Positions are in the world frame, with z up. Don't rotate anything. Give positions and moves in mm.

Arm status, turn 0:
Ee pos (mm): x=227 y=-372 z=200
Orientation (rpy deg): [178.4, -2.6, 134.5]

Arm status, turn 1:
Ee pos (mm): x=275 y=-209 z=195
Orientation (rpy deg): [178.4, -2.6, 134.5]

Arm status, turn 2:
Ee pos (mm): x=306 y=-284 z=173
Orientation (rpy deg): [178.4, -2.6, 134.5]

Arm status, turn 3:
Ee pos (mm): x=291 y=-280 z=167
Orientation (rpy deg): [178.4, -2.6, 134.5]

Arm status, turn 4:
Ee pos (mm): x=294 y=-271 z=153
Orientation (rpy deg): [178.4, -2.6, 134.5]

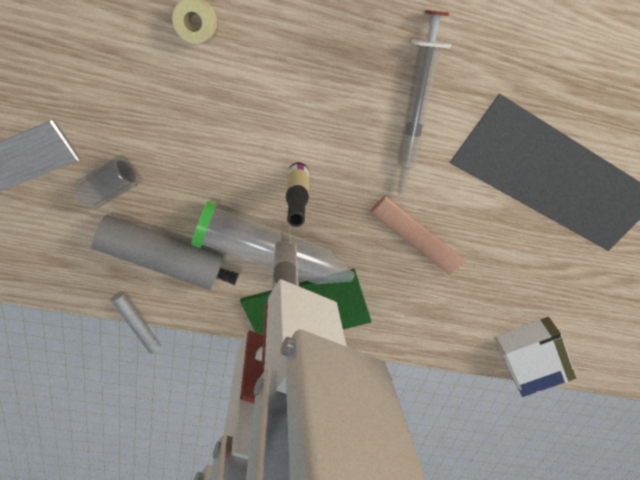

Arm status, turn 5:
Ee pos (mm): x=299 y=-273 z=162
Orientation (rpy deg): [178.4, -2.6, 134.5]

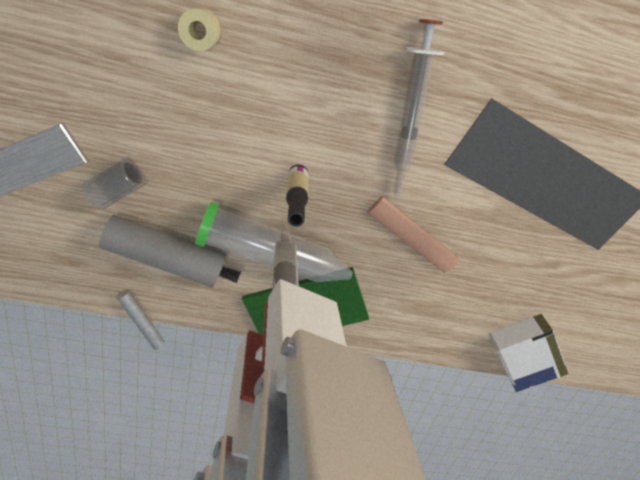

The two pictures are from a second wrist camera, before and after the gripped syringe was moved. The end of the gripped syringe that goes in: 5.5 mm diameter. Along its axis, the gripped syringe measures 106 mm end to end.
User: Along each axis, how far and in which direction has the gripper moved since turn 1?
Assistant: x=24 y=-64 z=-33
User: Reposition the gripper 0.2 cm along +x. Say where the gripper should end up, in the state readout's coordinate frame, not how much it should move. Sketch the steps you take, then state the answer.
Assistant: Now at x=299 y=-273 z=162
Move by x=2 y=0 z=0
x: 299 + 2 = 301
y: -273 + 0 = -273
z: 162 + 0 = 162
Answer: x=301 y=-273 z=162
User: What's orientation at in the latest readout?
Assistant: [178.4, -2.6, 134.5]
